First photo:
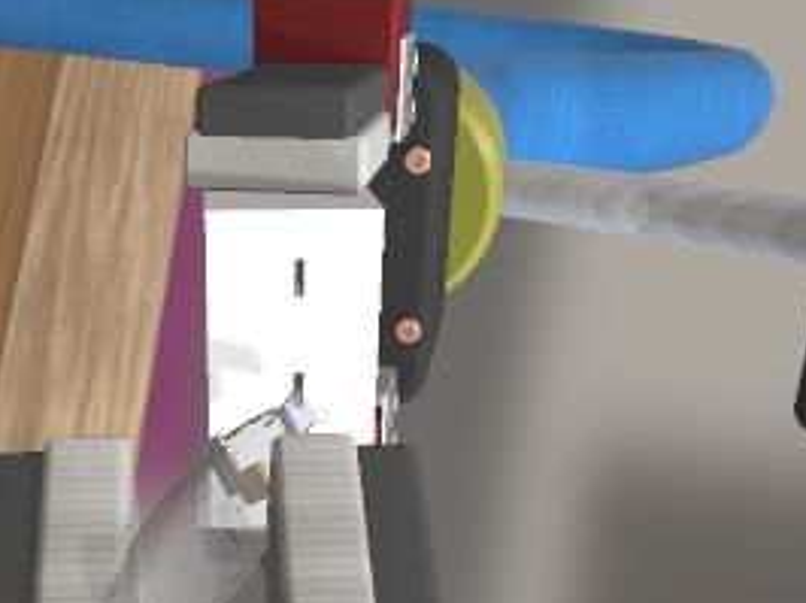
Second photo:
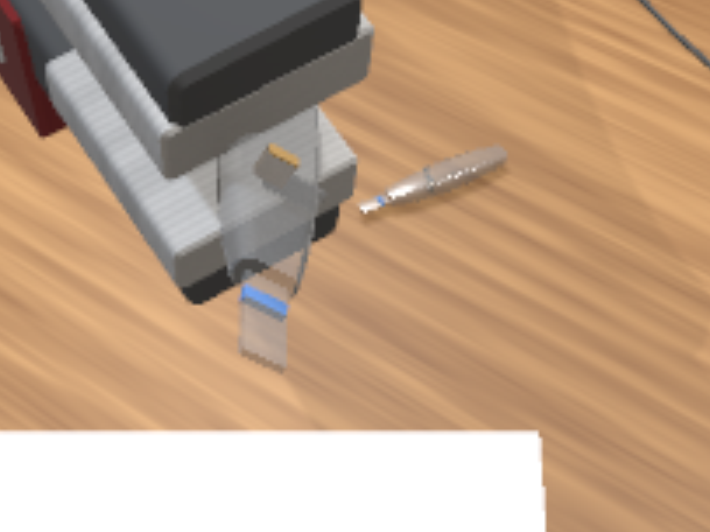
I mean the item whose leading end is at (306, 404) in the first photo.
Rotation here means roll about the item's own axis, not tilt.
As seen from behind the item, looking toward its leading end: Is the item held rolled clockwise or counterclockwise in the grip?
counterclockwise
